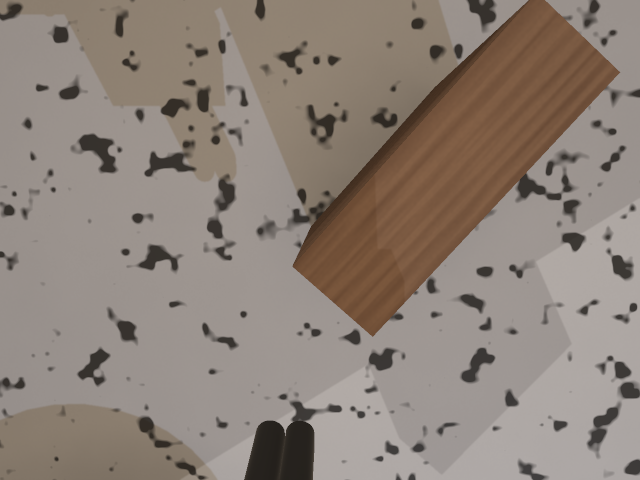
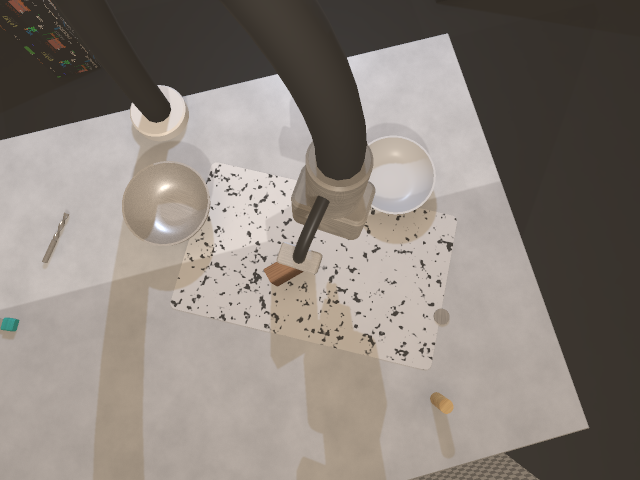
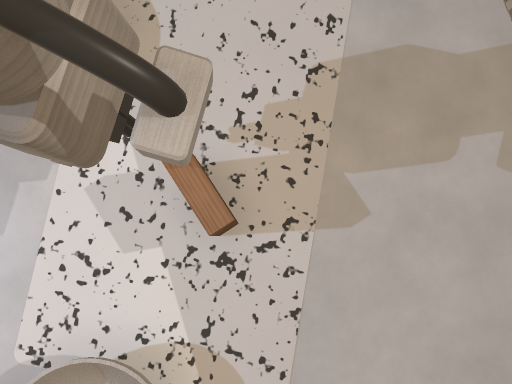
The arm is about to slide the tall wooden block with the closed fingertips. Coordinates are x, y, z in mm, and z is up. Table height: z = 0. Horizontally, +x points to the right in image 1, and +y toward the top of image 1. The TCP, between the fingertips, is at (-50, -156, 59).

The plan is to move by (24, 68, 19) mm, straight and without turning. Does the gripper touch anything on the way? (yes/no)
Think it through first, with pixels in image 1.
Path of the gripper's tip: (285, 435) to (393, 163)
Height above the table: 59 mm to 78 mm
After 36 mm, a finger hits the tall wooden block at (357, 305).
Answer: yes

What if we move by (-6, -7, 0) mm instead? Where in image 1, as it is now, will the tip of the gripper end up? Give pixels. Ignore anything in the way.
(264, 462)

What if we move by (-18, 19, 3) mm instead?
(211, 366)
